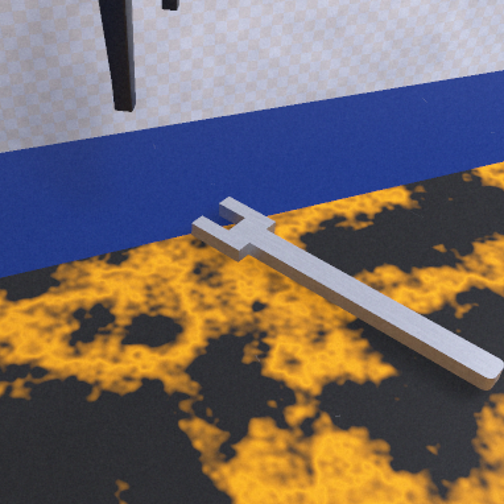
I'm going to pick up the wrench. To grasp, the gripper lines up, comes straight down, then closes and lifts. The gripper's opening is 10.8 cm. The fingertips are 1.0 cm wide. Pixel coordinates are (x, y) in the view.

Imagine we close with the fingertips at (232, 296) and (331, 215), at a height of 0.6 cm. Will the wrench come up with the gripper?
Yes
